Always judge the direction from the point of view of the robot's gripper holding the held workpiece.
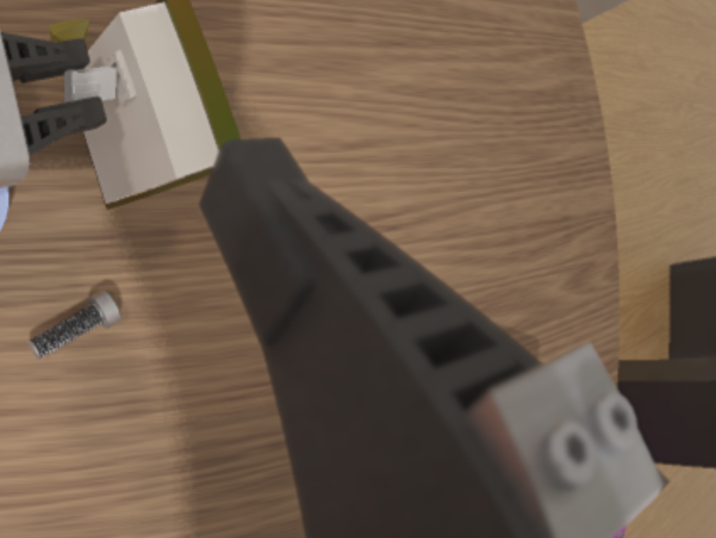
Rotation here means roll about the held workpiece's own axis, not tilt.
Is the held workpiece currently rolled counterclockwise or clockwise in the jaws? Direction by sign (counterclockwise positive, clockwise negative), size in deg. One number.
-29
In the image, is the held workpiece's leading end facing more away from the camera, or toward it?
Away
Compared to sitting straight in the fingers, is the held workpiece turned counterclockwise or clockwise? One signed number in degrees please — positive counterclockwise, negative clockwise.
-29
